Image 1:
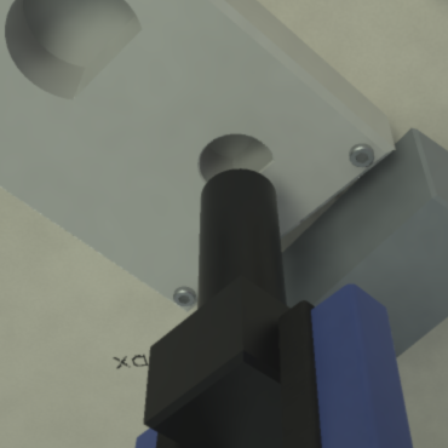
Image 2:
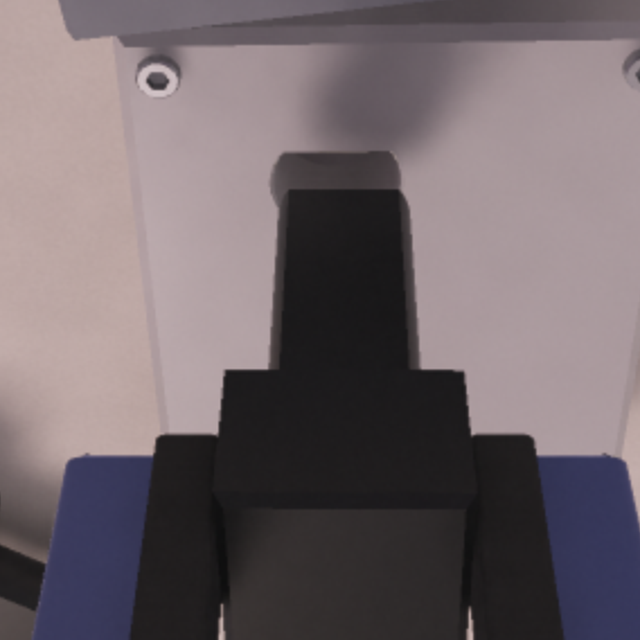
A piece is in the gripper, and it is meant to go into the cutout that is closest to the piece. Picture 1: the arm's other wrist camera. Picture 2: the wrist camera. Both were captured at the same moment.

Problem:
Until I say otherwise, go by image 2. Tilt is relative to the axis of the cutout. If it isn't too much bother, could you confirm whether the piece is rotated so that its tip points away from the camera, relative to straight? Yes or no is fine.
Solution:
Yes
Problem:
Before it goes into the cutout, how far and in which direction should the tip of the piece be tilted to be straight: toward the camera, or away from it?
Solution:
3° toward the camera
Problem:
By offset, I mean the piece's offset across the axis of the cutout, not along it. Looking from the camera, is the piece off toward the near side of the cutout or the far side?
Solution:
Near side
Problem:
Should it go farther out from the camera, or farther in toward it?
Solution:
Farther out from the camera, 1.8 mm.
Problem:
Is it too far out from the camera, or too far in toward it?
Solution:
Too far in toward the camera, 1.8 mm.
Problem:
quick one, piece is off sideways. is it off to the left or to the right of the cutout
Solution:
to the right
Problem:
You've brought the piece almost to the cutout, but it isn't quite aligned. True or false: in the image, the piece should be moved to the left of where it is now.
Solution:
True
